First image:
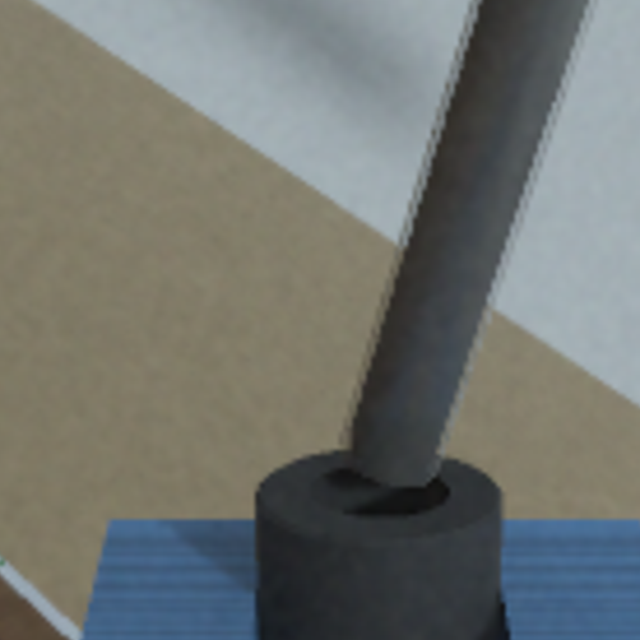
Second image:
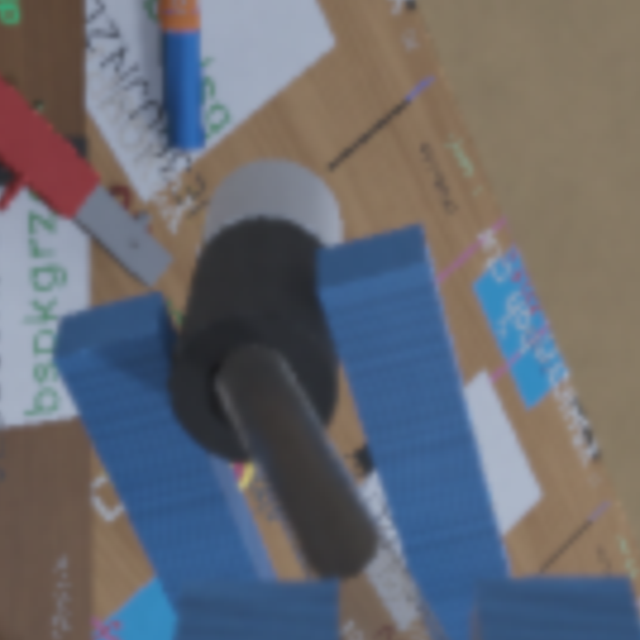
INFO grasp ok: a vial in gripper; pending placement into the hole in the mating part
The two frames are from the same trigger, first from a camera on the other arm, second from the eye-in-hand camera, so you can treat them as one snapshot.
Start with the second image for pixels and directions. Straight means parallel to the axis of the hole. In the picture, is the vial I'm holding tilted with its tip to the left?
Yes
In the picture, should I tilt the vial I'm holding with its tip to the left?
No
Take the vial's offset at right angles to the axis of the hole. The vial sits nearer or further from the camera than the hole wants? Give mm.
Nearer, 3 mm.
